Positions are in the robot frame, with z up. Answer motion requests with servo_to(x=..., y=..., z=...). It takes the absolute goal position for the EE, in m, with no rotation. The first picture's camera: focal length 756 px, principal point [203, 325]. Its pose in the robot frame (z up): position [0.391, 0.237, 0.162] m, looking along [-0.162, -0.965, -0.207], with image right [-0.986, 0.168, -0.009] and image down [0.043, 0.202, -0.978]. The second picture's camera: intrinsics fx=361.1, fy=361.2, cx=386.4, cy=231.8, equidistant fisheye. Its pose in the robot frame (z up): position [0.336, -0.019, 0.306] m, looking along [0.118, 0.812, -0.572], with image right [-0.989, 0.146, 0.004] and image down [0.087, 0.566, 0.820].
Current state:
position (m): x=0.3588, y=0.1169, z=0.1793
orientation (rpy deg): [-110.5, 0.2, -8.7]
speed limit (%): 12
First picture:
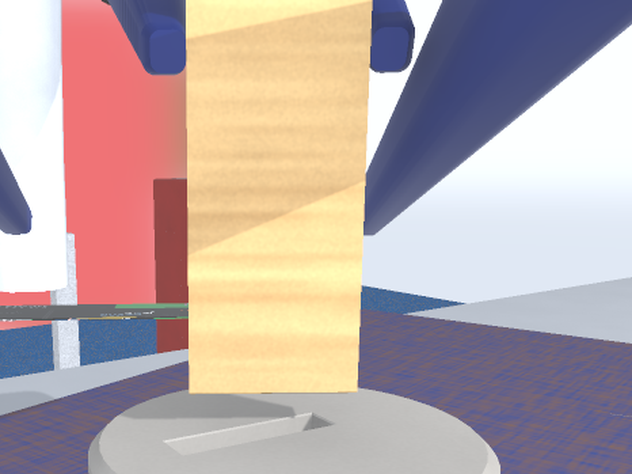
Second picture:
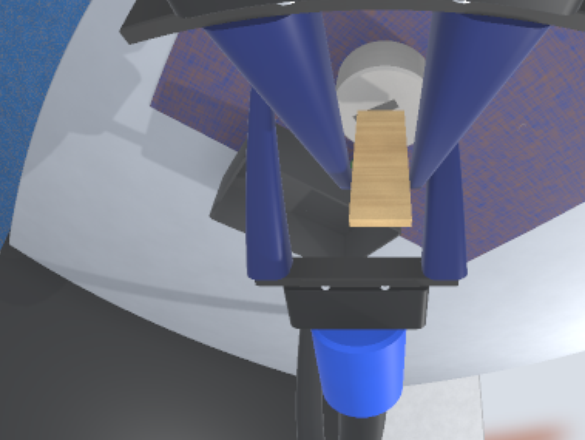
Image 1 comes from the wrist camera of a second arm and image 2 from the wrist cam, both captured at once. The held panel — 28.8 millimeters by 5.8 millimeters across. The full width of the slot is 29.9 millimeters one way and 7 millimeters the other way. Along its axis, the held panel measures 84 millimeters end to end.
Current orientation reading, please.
[-110.5, 0.2, -8.7]

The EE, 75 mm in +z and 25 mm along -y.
servo_to(x=0.3588, y=0.0919, z=0.2543)

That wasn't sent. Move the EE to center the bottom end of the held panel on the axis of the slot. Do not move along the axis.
servo_to(x=0.3628, y=0.1196, z=0.1793)
